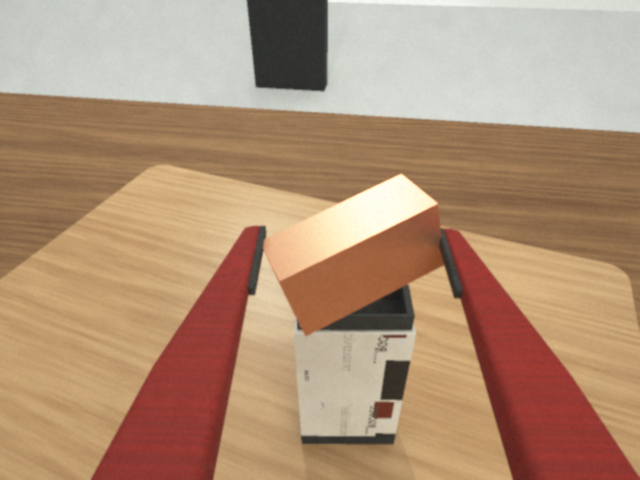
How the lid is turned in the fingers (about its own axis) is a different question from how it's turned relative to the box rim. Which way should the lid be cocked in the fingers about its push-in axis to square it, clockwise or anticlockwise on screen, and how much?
clockwise, 24°
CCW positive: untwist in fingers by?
-24°
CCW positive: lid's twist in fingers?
+24°
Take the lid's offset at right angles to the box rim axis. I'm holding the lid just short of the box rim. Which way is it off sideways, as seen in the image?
Right.
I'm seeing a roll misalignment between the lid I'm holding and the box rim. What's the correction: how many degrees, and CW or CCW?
23° CW
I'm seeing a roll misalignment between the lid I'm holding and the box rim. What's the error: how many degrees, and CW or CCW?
23° CCW
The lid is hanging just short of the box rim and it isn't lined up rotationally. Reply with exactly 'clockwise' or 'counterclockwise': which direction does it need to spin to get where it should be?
clockwise
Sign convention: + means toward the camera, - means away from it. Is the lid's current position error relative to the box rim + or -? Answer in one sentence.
The error is +.
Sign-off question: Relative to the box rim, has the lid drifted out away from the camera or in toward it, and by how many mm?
In toward the camera, 23.0 mm
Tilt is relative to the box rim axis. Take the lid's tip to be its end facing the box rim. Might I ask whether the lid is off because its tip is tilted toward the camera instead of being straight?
No
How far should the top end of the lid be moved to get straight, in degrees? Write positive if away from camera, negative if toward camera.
+2°
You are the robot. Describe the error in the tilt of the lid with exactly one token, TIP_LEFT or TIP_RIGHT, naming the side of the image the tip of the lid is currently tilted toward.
TIP_RIGHT
